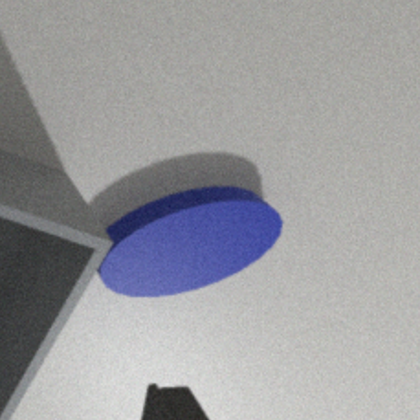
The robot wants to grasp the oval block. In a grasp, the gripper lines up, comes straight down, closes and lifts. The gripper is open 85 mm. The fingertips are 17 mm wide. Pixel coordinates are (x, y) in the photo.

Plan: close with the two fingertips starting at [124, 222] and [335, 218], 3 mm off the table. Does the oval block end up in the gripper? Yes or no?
No
